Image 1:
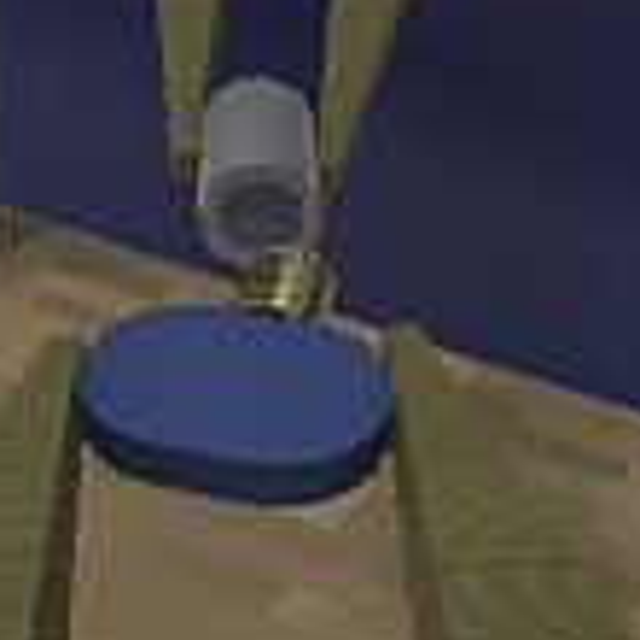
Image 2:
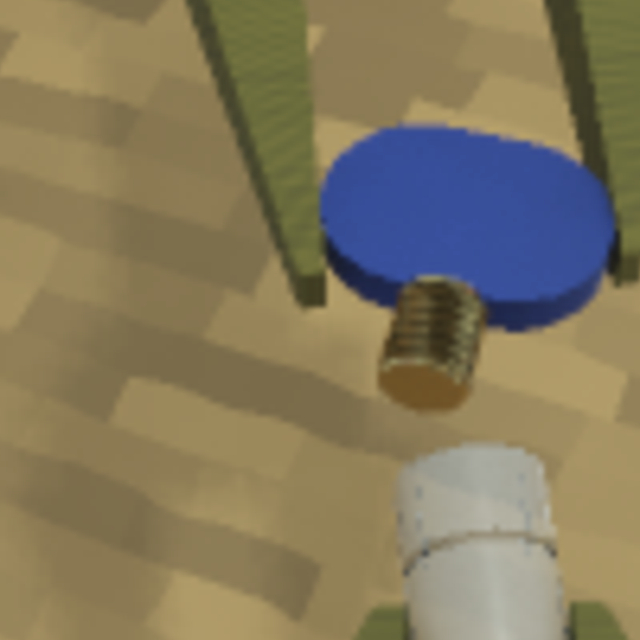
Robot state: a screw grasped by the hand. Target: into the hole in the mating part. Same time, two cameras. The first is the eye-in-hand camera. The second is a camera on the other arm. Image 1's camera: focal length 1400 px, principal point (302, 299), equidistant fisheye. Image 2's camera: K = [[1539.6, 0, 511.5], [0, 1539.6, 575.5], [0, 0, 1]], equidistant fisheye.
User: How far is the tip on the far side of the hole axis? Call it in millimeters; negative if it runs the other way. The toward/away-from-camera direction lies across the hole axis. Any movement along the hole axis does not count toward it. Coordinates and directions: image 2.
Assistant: 0.7
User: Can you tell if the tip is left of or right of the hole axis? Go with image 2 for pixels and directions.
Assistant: left
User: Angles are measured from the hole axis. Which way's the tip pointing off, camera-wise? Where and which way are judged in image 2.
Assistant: Toward the camera.
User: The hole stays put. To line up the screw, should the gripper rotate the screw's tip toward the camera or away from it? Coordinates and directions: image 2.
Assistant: Rotate the tip 4° away from the camera.
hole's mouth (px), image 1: (261, 218)
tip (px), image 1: (294, 278)
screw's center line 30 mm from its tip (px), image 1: (209, 452)
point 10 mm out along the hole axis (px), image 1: (263, 264)
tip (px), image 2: (420, 388)
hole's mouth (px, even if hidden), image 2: (468, 481)
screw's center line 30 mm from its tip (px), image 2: (480, 172)
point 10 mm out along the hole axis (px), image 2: (456, 394)
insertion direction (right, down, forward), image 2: [0.13, 0.91, -0.39]
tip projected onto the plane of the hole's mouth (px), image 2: (432, 488)
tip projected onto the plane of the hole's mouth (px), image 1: (290, 224)
